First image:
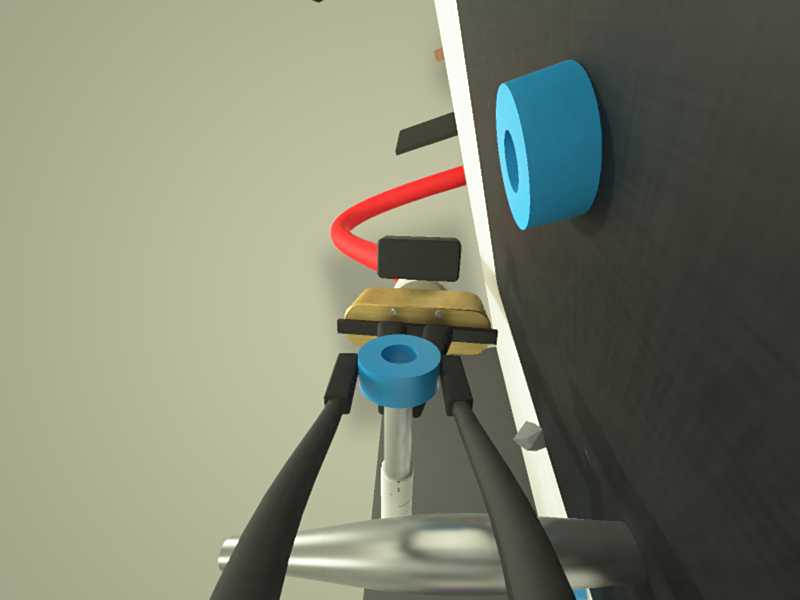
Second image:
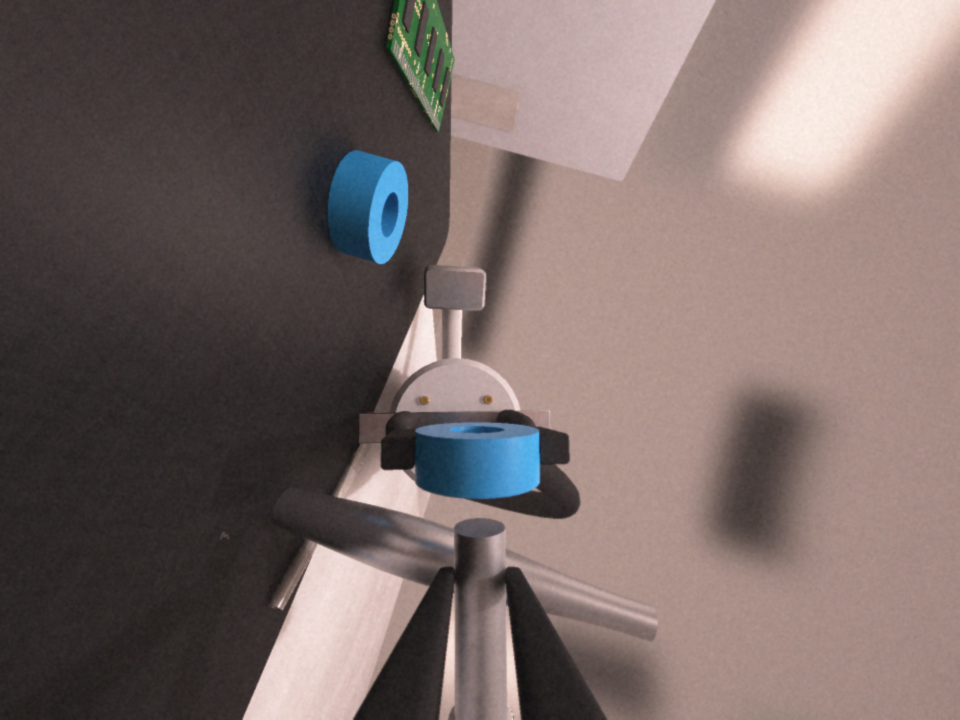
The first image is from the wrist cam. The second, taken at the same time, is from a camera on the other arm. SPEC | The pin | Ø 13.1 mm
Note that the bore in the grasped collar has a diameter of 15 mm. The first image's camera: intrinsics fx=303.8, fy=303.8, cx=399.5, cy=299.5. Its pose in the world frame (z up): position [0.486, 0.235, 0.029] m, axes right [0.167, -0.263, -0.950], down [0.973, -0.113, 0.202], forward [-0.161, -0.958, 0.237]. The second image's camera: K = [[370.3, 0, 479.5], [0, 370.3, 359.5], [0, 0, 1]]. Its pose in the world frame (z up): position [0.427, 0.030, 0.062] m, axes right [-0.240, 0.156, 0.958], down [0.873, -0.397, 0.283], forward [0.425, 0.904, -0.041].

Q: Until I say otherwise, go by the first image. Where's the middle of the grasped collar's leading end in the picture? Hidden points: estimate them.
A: [399, 381]

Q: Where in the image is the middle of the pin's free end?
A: [398, 393]

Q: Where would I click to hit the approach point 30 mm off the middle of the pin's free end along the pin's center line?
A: [400, 335]

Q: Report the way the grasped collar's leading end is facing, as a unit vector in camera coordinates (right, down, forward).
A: [-0.01, 0.93, 0.36]

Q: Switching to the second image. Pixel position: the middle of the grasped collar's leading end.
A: [477, 479]

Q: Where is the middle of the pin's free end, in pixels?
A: [479, 527]

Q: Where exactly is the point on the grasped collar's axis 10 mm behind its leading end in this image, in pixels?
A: [477, 442]

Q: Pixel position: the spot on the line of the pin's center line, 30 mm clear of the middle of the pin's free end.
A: [478, 409]

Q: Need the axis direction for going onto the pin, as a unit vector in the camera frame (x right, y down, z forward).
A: [0.01, 1.00, -0.07]

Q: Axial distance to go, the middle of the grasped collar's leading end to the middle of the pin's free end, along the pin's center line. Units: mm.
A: 10.7 mm

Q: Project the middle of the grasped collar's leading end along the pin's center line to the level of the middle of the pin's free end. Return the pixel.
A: [477, 519]

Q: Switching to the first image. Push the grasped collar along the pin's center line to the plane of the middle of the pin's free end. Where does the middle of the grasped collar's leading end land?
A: [398, 401]

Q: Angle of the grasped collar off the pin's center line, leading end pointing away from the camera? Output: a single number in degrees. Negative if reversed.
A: -1

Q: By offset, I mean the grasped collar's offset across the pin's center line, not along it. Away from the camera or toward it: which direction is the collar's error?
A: Toward the camera.

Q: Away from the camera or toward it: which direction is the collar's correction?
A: Away from the camera.

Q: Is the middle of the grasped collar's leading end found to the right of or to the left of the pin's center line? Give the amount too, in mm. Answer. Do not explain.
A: 0.0 mm

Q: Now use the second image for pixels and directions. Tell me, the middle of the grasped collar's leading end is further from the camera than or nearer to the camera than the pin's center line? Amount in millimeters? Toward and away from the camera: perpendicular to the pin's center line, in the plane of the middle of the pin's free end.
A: 5.2 mm further

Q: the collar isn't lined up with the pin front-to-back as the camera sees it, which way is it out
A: back, away from the camera
